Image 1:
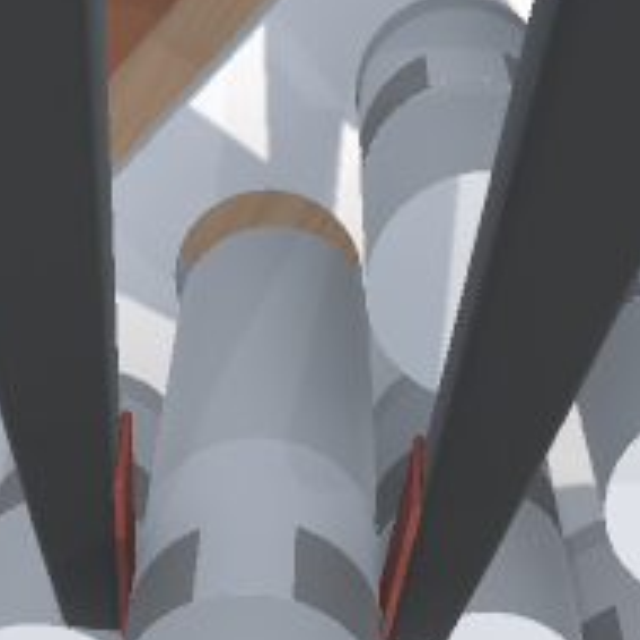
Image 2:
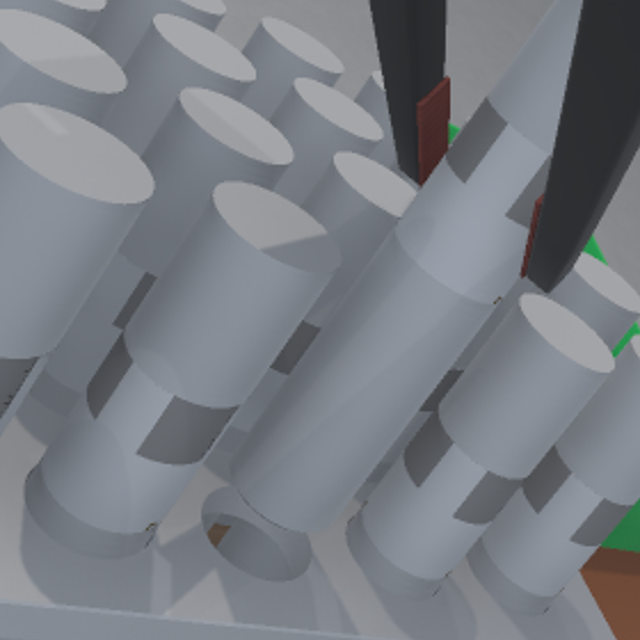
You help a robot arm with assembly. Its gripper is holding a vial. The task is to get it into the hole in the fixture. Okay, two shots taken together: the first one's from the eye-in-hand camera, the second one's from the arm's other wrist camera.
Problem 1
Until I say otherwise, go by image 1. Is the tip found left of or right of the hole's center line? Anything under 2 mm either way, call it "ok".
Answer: ok
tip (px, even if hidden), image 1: (275, 312)
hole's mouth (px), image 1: (269, 280)
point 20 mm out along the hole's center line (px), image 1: (263, 352)
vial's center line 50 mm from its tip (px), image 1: (260, 539)
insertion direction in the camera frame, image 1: [0.00, -0.50, 0.87]
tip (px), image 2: (281, 490)
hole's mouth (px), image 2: (257, 532)
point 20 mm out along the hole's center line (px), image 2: (319, 447)
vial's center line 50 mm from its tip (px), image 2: (446, 264)
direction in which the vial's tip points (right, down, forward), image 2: [-0.58, 0.78, 0.24]
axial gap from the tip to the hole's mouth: 9 mm
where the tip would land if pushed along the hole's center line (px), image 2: (253, 528)
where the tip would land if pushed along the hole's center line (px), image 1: (277, 280)
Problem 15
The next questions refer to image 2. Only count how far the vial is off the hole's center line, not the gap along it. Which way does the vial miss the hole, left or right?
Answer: left
